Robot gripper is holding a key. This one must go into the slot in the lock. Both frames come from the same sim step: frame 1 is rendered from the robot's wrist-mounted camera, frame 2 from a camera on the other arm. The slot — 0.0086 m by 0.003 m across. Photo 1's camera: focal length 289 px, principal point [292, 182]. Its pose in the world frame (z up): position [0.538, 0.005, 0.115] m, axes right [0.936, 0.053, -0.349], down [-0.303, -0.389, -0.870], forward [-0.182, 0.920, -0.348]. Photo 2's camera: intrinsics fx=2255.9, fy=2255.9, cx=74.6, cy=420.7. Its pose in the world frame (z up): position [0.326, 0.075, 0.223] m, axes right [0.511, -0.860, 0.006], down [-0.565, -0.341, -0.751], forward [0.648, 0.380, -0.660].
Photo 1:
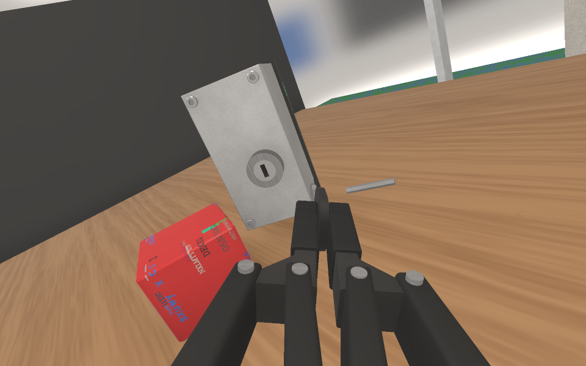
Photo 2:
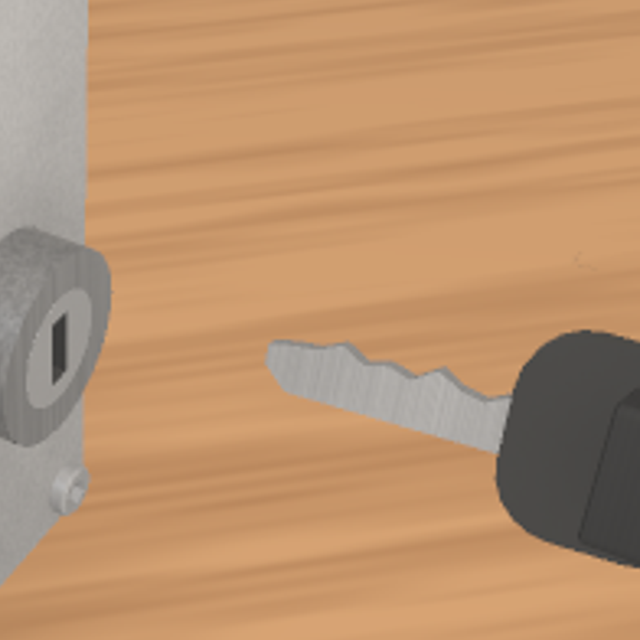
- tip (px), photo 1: [312, 185]
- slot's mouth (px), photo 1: [264, 170]
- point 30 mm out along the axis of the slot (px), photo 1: [256, 190]
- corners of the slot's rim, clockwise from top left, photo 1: [259, 165], [264, 163], [269, 176], [265, 177]
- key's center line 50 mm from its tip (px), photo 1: [322, 226]
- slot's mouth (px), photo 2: [59, 348]
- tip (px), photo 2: [270, 351]
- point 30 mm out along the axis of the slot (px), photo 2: [302, 442]
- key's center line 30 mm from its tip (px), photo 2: [511, 420]
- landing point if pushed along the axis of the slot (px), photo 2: [171, 314]
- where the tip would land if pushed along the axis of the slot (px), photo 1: [312, 176]
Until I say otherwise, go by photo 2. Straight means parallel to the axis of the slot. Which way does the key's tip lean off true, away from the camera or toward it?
Toward
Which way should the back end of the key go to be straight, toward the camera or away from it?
Toward the camera, by 2.9°.
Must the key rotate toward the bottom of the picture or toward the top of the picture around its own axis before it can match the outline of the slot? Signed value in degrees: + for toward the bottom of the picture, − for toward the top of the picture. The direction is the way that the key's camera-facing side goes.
+22.2
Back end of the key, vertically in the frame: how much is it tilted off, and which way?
4.2°, up
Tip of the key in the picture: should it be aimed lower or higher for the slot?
higher
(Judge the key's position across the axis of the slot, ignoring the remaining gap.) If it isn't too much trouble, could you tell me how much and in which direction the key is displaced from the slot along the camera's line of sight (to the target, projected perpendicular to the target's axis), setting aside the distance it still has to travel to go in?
28.8 mm away from the camera
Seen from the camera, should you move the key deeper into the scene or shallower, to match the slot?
Shallower
